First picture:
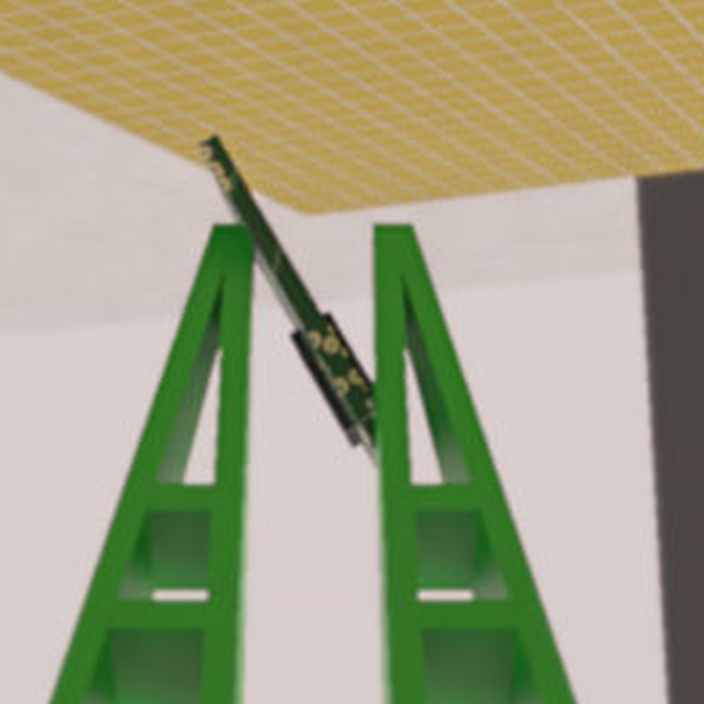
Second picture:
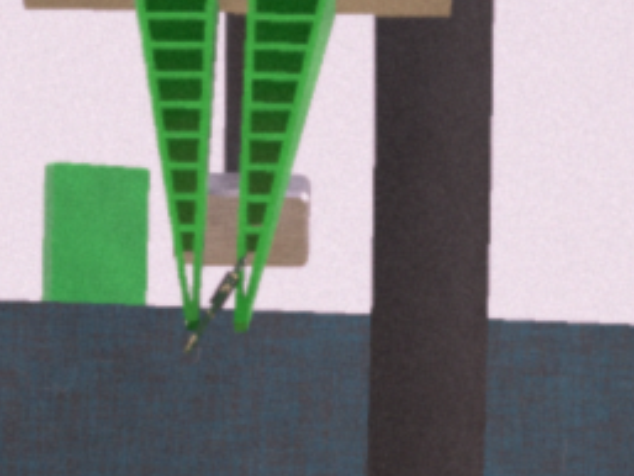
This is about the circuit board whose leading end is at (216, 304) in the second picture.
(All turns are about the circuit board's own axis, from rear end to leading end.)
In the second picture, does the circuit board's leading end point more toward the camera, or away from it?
Toward
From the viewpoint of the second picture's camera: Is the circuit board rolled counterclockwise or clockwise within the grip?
Clockwise
